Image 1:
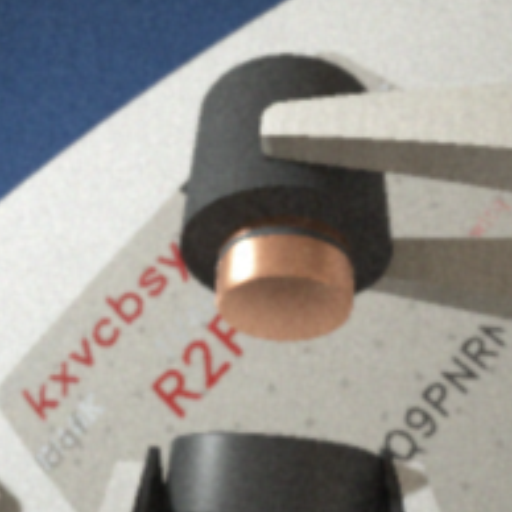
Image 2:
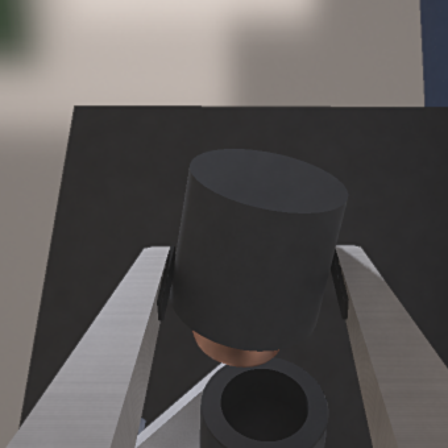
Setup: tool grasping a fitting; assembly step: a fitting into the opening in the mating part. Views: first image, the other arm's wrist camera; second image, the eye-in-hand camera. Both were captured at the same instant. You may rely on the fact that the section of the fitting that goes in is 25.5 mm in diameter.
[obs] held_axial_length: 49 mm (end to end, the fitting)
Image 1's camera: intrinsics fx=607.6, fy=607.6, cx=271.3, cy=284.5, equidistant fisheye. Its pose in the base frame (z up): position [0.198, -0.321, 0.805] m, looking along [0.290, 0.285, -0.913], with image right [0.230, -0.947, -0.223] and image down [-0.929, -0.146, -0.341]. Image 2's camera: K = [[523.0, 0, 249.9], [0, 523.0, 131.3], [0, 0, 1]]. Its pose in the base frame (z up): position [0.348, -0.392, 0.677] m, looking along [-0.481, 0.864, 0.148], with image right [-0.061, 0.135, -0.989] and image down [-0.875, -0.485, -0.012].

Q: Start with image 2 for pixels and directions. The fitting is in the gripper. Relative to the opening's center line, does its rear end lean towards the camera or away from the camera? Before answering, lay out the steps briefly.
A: Tip at [236, 336]
30 mm back along its center line: [255, 243]
If it were straight, that would be at [241, 245]
The difference has a component of 4.1 px away from the camera
At about 2.01 px/mm, that's 4.1 / 2.01 = 2.0 mm
Its rear end leans asin(2.0 / 30) = 4° that way, so its tip points towards the camera
Answer: Away

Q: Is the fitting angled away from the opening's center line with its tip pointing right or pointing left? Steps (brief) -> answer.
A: Tip at [236, 336]
30 mm back along its center line: [255, 243]
If it were straight, that would be at [241, 245]
The difference has a component of 13.8 px right
At about 3.74 px/mm, that's 13.8 / 3.74 = 3.7 mm
Its rear end leans asin(3.7 / 30) = 7° that way, so its tip points left
Answer: Left

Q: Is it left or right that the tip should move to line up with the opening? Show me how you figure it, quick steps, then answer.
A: Tip at [236, 336], opening at [264, 402]
Gap along the axis ≈ 24.4 mm
Pushed straight in, it lands at [233, 402]
Its miss has a component of 31.4 px left
Scale that way ≈ 3.33 px/mm
Offset = 31.4 / 3.33 = 9.4 mm
Answer: Right
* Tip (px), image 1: [284, 311]
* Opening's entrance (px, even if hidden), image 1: [274, 452]
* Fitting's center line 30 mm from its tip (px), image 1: [287, 187]
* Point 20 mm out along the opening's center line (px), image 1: [283, 350]
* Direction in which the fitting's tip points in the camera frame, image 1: [-0.03, 0.85, -0.53]
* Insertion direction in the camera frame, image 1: [-0.08, 0.91, -0.42]
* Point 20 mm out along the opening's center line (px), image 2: [268, 349]
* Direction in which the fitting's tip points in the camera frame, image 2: [-0.18, 0.95, 0.27]
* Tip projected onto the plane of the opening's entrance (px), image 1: [273, 444]

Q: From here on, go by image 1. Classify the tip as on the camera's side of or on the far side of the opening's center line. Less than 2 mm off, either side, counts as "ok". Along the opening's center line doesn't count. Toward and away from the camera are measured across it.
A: Camera's side

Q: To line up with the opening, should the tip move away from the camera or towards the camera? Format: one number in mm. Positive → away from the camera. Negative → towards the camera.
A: +9.5
